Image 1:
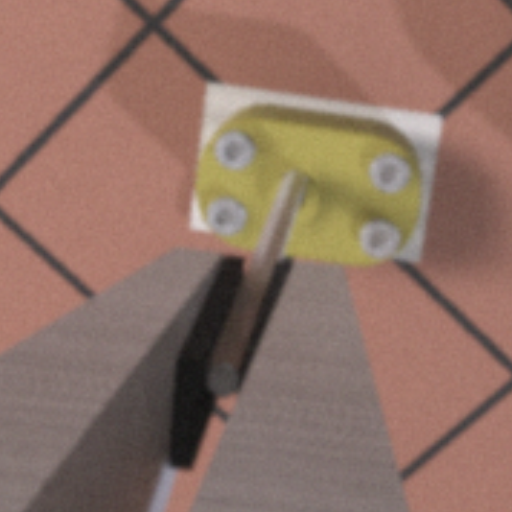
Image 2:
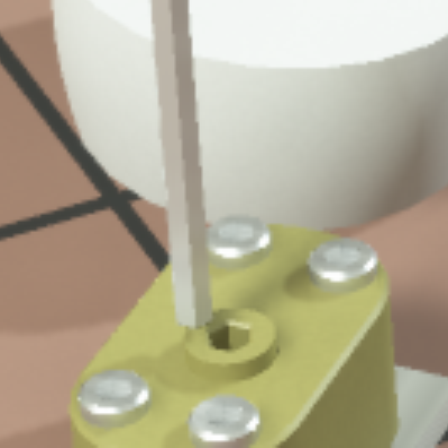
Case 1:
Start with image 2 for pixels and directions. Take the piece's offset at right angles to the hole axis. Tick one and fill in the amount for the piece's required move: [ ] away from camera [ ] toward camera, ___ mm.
Toward camera, 1.6 mm
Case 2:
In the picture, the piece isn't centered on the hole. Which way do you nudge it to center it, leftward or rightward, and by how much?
Rightward, 2.9 mm
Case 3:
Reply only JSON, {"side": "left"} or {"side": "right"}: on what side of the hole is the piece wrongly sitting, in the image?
{"side": "left"}
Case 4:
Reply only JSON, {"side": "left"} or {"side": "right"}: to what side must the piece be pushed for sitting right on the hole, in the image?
{"side": "right"}
